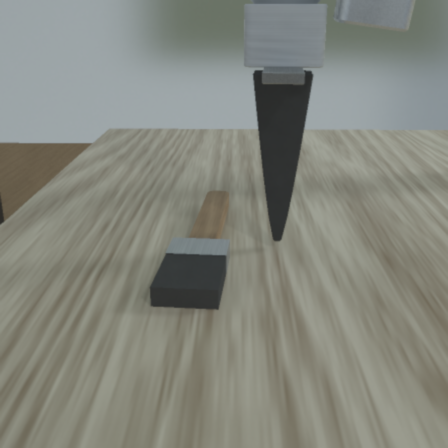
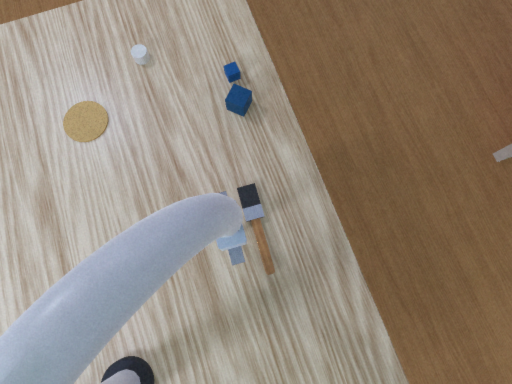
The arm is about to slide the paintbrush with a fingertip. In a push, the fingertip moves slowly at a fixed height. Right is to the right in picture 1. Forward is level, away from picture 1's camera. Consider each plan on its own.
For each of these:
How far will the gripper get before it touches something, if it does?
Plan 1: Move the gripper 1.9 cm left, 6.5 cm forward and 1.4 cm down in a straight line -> About 3.0 cm
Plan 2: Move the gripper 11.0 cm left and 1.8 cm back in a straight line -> About 3.9 cm
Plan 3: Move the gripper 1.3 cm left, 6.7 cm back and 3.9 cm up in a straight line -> All the way
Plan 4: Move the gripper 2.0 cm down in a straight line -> About 0.7 cm
